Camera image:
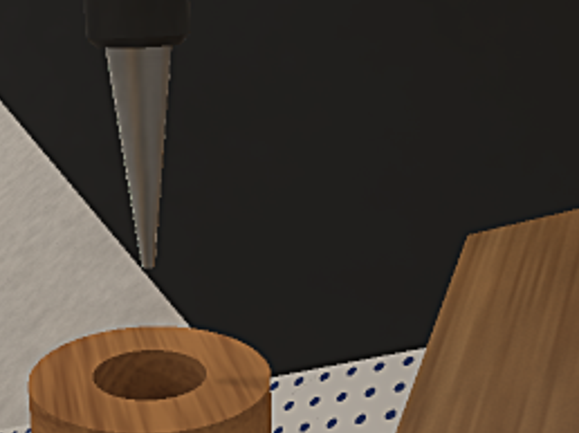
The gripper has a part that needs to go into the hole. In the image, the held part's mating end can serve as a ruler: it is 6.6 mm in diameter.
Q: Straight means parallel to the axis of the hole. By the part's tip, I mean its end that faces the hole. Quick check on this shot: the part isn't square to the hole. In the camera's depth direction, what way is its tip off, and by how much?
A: Toward the camera, 5°
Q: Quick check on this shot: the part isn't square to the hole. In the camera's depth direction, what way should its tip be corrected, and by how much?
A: Away from the camera, 5°
